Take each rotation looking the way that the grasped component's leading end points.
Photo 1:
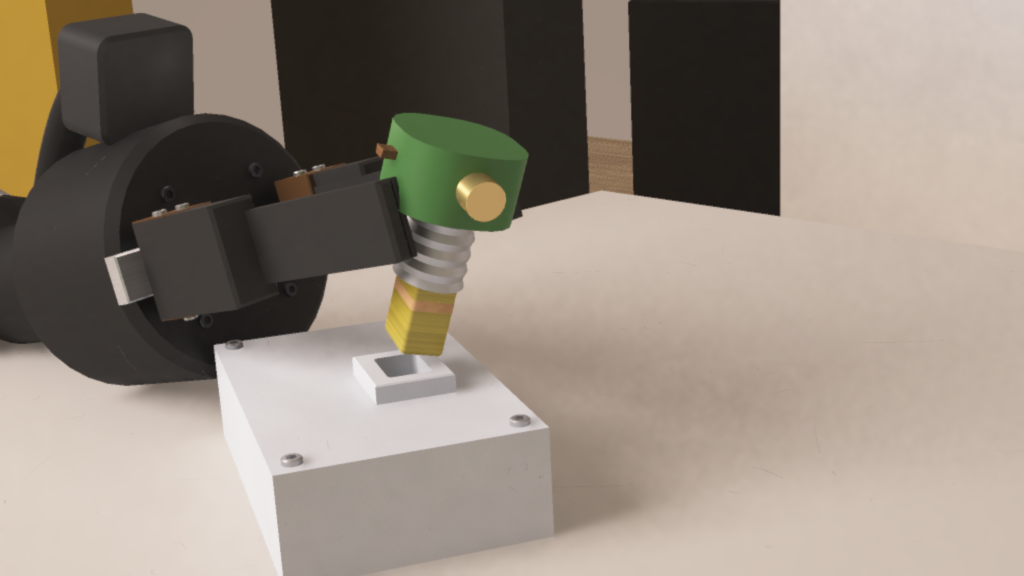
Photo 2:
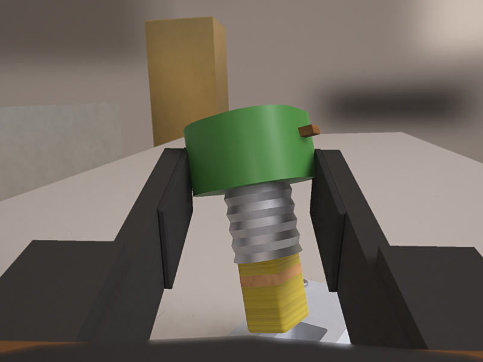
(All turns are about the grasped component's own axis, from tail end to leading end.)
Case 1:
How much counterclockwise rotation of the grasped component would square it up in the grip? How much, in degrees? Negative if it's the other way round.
30
